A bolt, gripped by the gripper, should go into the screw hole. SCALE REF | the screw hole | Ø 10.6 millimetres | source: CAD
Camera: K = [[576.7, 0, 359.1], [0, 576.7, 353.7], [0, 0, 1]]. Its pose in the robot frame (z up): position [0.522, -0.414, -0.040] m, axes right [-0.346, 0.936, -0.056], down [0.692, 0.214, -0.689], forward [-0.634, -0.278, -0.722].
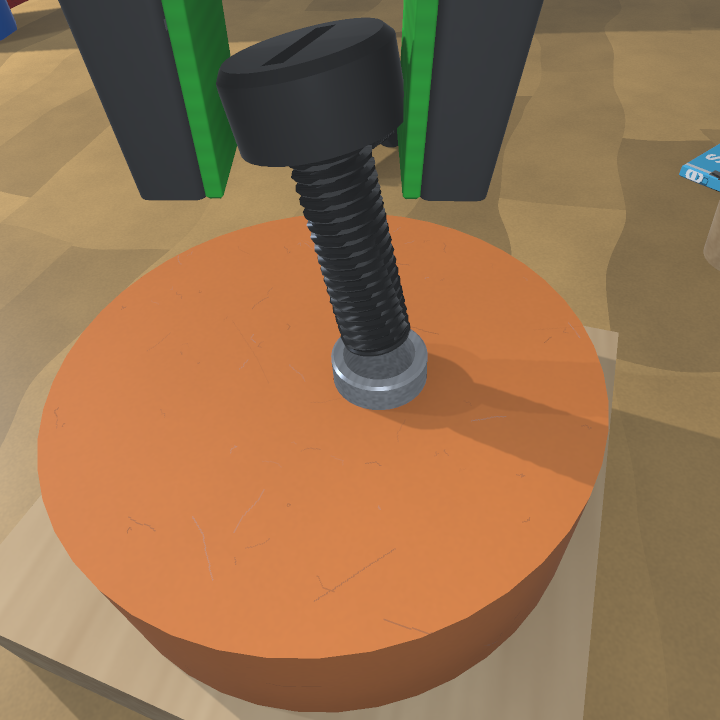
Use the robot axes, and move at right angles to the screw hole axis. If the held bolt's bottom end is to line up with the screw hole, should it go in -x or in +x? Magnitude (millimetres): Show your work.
Move right ≈ 0.2 mm, along [-0.36, 0.93, 0.00]
Move away from the camera ≈ 0.1 mm, along [-0.93, -0.36, 0.00]
x: 0.2 × -0.36 + 0.1 × -0.93 = -0.2 mm
Answer: -x, 0.2 mm
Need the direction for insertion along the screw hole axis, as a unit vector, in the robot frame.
[0.00, 0.00, -1.00]
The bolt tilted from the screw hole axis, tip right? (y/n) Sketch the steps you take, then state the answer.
Tip at (376, 335)
30 mm back along its center line: (321, 124)
If it were straight, that would be at (366, 131)
The difference has a component of 45.5 px left
At about 9.33 px/mm, that's 45.5 / 9.33 = 4.9 mm
Its back end leans asin(4.9 / 30) = 9° that way, so its tip points right
Answer: Yes
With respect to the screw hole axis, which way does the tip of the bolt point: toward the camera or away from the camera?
Toward
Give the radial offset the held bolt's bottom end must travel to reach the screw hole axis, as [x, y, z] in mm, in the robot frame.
[-0.2, 0.2, 0.0]
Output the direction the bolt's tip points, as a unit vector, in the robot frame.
[0.05, 0.19, -0.98]
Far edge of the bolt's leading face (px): (376, 315)
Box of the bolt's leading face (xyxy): [344, 315, 409, 358]
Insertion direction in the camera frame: [0.06, 0.69, 0.72]
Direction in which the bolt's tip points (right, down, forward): [0.22, 0.75, 0.62]
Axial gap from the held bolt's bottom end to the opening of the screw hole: 3.6 mm
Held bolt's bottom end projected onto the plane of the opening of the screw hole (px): (377, 353)
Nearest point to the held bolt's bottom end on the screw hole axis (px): (378, 334)
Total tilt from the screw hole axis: 11°
